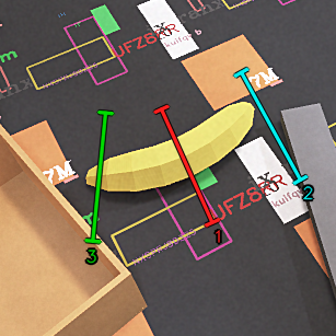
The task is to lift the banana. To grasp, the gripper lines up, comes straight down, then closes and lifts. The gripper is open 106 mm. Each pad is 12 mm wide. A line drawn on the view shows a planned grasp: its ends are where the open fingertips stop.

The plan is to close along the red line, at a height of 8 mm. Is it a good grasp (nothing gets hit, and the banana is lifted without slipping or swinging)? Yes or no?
Yes
